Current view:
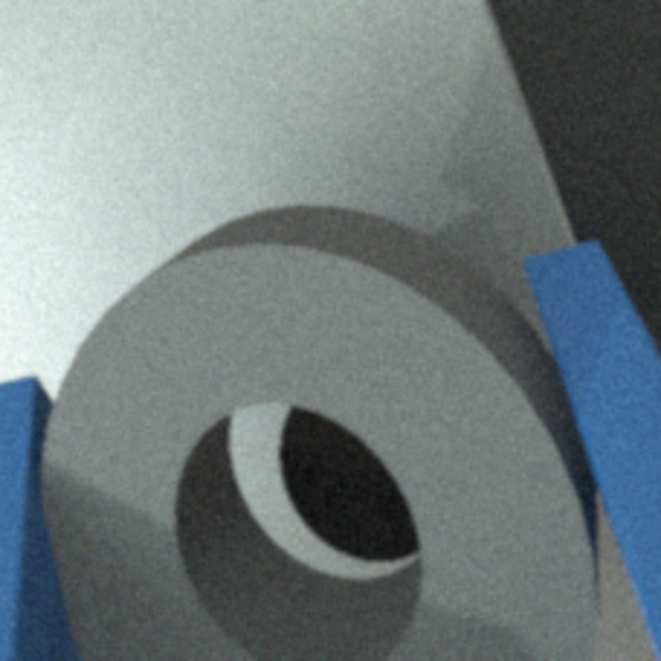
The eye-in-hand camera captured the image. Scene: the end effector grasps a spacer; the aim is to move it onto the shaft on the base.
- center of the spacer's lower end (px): (335, 457)
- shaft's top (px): (367, 464)
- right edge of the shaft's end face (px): (459, 487)
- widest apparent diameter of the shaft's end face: 200 px
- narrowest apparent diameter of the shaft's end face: 173 px
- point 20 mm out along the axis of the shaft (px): (359, 560)
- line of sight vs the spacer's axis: 26°
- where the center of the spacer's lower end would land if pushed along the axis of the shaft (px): (341, 421)
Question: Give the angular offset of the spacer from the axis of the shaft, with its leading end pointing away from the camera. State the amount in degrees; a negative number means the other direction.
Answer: -4
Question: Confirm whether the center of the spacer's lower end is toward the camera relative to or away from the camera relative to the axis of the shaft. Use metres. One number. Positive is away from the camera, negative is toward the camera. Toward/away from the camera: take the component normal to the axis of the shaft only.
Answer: -0.0032
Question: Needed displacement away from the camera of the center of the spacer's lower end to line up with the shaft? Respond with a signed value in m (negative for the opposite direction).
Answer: 0.0032
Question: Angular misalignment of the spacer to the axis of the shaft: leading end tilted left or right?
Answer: right
